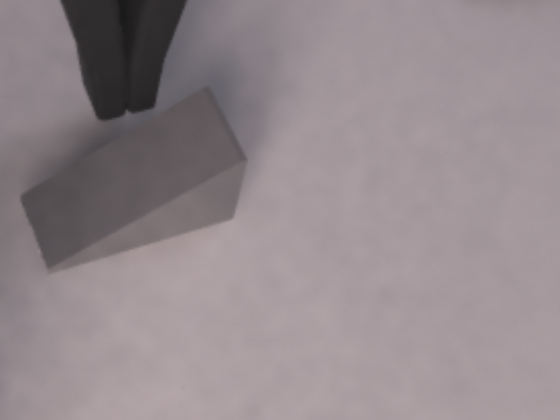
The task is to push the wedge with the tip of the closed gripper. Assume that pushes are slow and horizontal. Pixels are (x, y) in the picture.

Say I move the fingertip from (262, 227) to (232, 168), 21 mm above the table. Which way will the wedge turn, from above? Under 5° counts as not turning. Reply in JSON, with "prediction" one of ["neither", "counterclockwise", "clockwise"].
{"prediction": "counterclockwise"}
